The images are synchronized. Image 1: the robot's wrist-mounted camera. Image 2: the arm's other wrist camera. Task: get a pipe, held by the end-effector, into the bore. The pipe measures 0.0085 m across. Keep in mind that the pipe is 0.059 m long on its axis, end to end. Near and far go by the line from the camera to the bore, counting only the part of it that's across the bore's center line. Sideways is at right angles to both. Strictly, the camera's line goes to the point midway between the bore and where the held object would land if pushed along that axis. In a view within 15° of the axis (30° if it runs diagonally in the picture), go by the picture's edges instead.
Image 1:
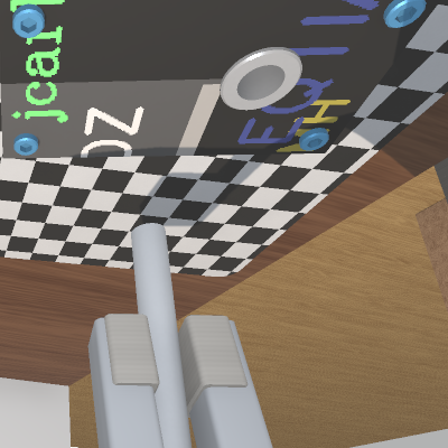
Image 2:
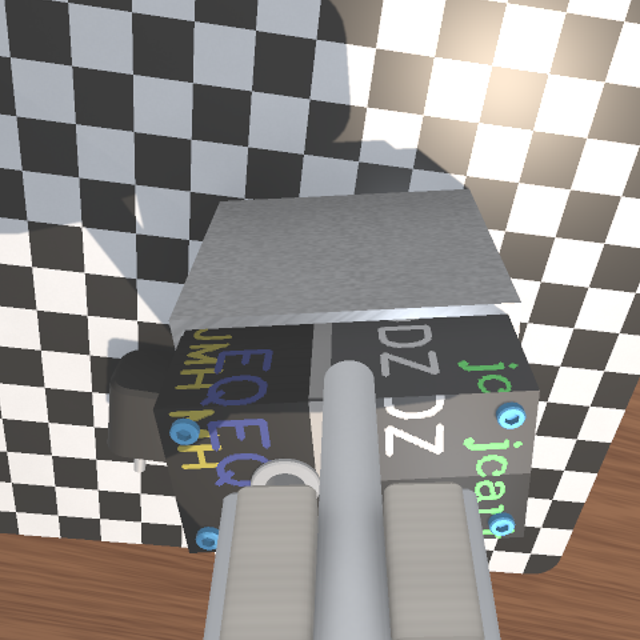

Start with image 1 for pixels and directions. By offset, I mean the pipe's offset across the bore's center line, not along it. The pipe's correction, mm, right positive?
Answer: 27.7 mm
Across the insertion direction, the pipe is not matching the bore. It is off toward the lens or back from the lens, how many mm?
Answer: Back from the lens, 28.2 mm.
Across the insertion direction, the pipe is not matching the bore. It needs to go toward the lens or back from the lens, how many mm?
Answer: Toward the lens, 28.2 mm.
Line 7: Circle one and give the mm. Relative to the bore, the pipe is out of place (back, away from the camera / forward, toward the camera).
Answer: Back, away from the camera, 28.2 mm
